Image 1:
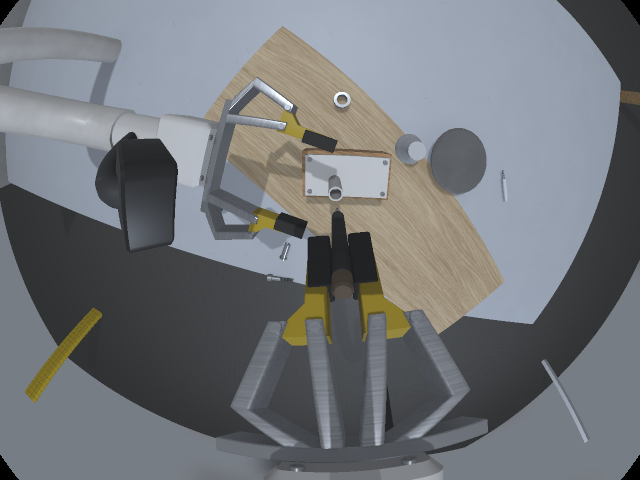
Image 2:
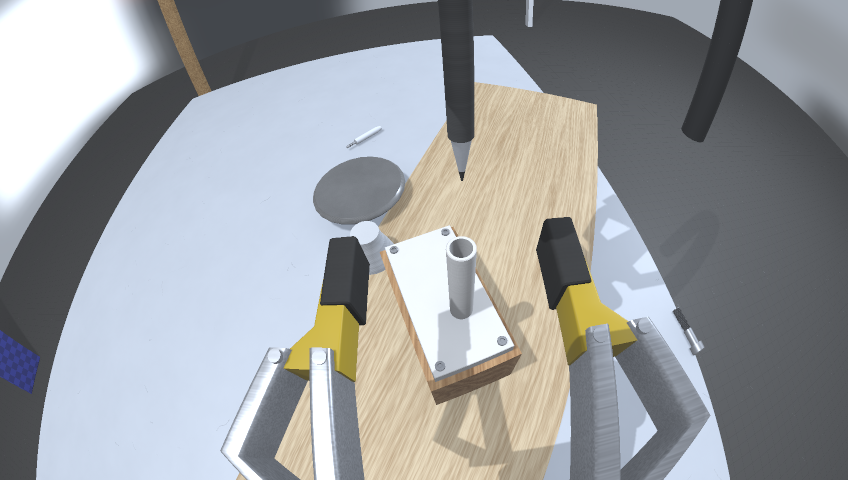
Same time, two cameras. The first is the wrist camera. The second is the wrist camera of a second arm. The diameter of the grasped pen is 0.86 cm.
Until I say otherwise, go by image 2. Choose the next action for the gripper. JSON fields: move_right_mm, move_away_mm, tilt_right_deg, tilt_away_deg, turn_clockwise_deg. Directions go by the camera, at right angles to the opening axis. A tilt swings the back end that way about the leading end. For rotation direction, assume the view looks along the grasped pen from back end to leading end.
{"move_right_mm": -0.7, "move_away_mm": -0.5, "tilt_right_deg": 0, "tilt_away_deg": 0, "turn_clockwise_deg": 0}
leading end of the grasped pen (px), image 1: [337, 208]
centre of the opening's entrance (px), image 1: [335, 194]
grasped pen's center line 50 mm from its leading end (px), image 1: [339, 234]
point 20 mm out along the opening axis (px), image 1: [336, 199]
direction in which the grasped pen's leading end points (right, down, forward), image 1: [0.04, -0.43, 0.90]
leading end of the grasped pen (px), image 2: [462, 180]
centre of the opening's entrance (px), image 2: [461, 248]
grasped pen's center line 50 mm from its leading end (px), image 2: [457, 44]
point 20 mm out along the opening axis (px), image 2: [460, 218]
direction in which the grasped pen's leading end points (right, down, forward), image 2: [0.09, 0.62, 0.78]
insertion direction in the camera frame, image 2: [0.09, 0.62, 0.78]
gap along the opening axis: 40.3 mm
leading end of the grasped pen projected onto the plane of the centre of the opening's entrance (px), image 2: [462, 247]
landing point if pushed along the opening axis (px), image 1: [335, 195]
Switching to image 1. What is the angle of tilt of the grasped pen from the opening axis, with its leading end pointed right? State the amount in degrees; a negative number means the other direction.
0
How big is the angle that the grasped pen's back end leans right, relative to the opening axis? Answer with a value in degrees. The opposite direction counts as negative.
0
